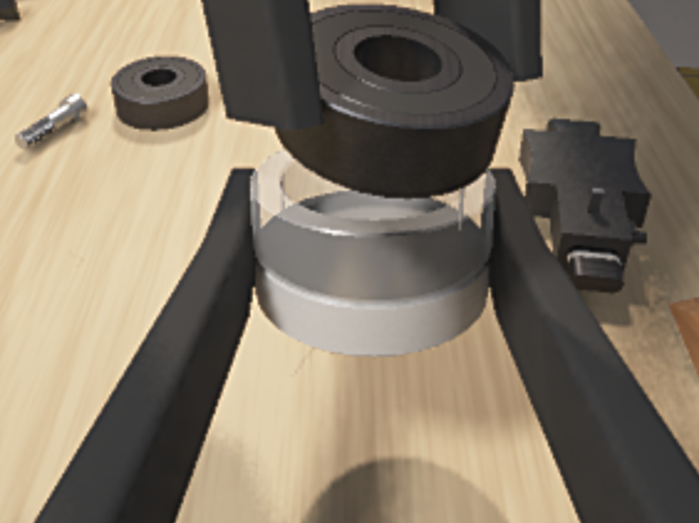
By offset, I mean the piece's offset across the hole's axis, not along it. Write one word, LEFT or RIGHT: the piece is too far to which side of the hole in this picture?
RIGHT
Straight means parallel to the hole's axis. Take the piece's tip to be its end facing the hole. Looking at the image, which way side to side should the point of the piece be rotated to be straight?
Right
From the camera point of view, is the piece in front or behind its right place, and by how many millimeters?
In front, 23.6 mm
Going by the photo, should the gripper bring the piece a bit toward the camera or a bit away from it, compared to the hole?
A bit away from the camera, 23.6 mm.
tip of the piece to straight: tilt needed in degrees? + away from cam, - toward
-14°
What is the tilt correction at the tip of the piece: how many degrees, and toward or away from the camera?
14° toward the camera
